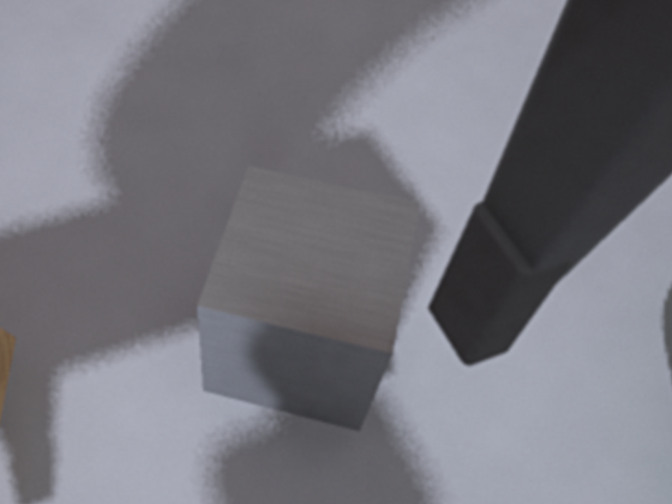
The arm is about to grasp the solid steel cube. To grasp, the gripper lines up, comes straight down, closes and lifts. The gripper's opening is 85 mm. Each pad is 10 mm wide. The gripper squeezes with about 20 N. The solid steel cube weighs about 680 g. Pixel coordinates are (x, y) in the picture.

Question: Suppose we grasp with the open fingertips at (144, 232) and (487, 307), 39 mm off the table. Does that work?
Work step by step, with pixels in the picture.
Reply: Way in: clear.
The fingers overlap it by 5 mm from their tips.
Width at the pads: 44 mm
Once gripped, the pads press on it head-on.
Weight: about 680 g
Center of mass: (305, 302), 1 mm horizontally from the middle of where it's gripped
The pads can hold that.
Answer: Yes
